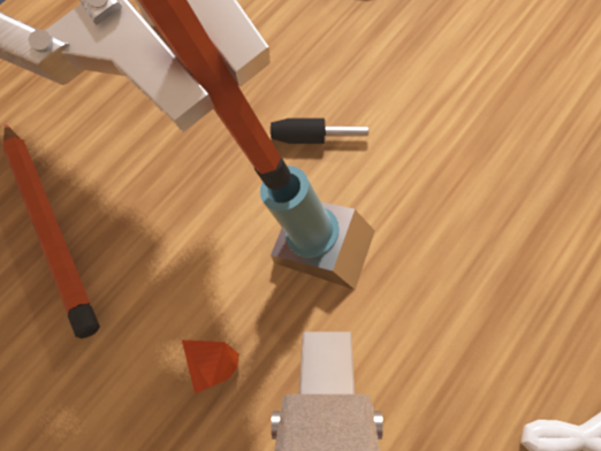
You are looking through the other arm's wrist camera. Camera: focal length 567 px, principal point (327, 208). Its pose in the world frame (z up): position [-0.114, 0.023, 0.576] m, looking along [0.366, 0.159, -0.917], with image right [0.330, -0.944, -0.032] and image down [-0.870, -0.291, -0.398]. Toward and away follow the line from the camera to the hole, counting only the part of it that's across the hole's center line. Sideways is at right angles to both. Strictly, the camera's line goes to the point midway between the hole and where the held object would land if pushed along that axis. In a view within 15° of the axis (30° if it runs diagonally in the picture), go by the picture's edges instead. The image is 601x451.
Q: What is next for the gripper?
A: It's lined up and straight, so push it straight in.
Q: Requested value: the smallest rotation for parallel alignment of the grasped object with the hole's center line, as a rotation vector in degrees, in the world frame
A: [0, 0, 0]
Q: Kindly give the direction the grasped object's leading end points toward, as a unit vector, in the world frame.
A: [0.00, -0.23, -0.97]
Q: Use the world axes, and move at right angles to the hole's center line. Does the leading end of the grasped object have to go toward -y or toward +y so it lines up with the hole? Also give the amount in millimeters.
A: +y, 1 mm
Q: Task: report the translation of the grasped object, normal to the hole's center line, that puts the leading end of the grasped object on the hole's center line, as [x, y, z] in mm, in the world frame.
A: [0.5, 0.5, -0.1]
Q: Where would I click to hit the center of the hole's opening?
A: (284, 187)
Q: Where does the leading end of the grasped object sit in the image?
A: (278, 178)
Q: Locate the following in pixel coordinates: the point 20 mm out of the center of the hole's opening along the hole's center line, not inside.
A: (261, 153)
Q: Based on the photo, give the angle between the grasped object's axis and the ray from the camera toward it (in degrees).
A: 36.1°
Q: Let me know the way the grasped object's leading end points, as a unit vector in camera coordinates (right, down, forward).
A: [0.25, 0.45, 0.86]
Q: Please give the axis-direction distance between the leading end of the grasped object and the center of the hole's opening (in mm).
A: 7 mm
